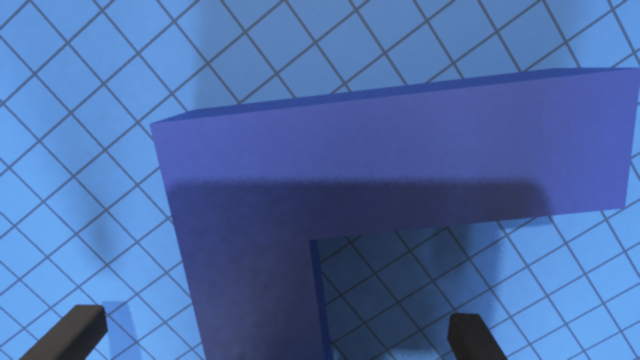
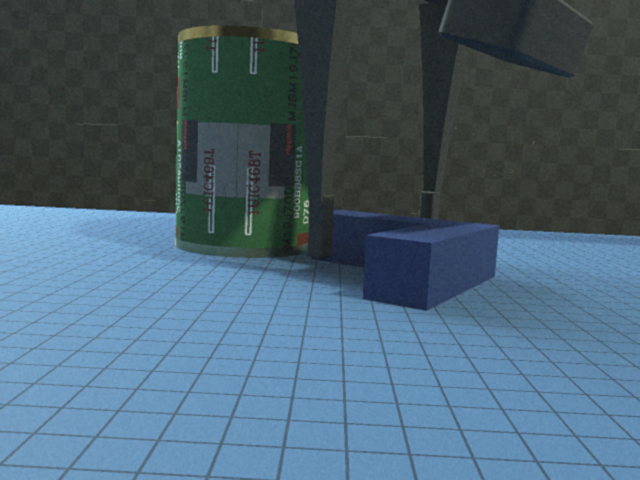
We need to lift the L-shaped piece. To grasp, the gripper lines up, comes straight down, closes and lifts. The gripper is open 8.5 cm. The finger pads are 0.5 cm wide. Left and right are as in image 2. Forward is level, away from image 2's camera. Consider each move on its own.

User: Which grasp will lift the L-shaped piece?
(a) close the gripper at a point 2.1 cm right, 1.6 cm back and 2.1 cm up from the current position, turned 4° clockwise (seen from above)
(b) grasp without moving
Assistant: (b)

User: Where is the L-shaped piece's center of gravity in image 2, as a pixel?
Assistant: (410, 250)

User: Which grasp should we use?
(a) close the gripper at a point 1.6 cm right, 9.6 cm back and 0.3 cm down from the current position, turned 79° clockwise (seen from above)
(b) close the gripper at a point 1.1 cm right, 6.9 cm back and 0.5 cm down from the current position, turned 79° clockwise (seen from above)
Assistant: (b)

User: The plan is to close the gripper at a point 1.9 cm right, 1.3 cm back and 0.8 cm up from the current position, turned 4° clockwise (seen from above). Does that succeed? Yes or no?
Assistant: Yes

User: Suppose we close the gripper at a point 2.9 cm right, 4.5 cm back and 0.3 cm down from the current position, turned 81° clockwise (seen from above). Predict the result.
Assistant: It's held firmly, and lifts cleanly.
